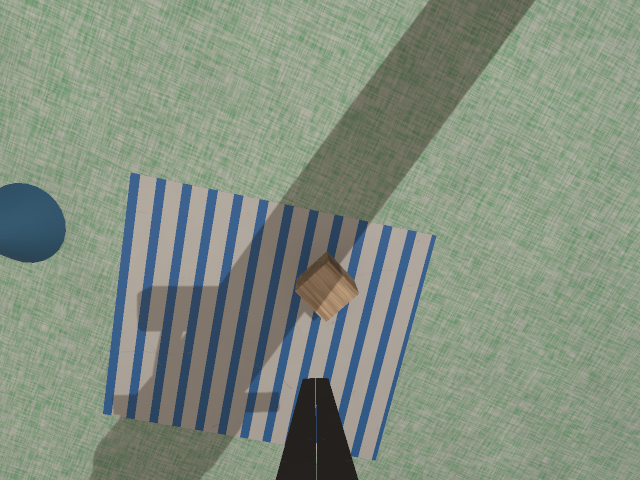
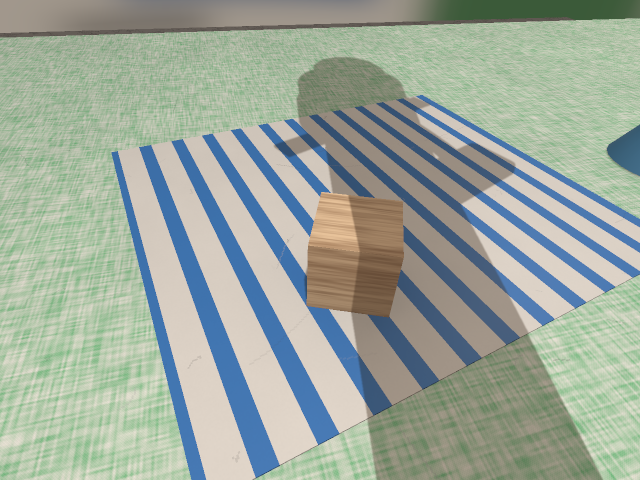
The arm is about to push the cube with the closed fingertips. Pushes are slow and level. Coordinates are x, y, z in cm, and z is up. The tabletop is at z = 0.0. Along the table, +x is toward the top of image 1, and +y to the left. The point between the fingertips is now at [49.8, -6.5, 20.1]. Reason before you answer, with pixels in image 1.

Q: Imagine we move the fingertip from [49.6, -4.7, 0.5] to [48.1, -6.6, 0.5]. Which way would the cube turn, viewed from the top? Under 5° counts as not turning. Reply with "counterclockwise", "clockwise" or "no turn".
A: Center of mass: [326, 285]
Path: [291, 255] to [314, 272]
The line of the push goes through the center of mass.
That leaves almost no lever to turn it.
Answer: no turn
